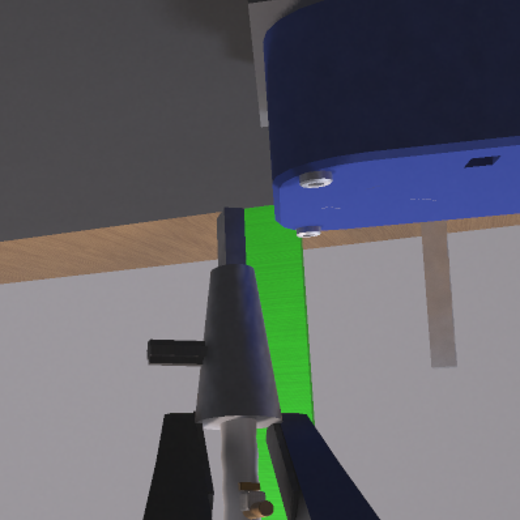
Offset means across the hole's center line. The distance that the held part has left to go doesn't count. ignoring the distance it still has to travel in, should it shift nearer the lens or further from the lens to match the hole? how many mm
nearer the lens, 7.1 mm
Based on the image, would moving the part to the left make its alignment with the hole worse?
Yes
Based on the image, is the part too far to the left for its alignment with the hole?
Yes
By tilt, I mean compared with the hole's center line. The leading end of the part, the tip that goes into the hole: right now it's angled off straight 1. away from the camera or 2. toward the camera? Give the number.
1
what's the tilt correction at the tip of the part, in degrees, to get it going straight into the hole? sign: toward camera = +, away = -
+11°
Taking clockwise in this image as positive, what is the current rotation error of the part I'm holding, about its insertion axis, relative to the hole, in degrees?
+19°
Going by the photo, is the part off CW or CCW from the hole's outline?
It's off 19° CW.
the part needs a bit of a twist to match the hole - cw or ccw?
ccw
